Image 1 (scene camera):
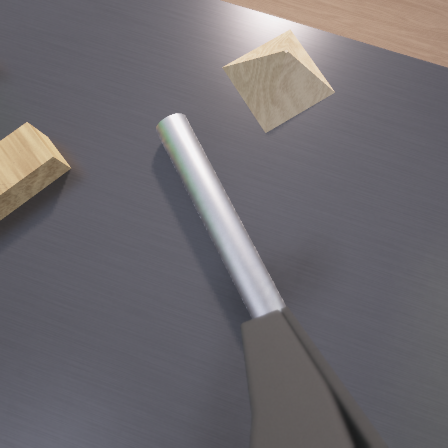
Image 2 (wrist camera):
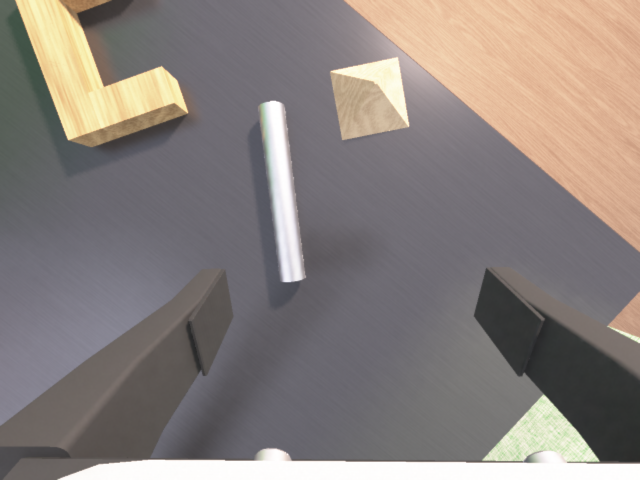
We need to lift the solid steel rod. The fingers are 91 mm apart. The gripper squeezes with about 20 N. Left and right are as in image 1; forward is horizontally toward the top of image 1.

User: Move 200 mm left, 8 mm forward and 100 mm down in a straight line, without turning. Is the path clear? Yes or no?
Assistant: Yes
